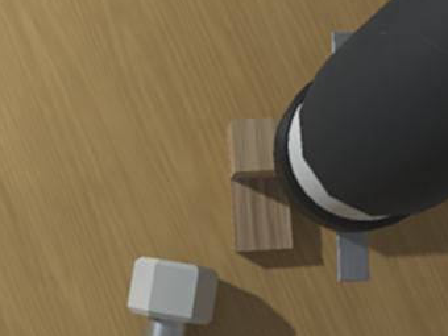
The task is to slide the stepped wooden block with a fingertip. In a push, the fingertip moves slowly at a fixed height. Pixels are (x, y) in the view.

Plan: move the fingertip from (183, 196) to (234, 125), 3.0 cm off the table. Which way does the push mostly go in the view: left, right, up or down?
up

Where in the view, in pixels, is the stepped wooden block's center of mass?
(259, 166)

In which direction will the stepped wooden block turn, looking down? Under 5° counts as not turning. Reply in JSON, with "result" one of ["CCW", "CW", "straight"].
{"result": "CW"}
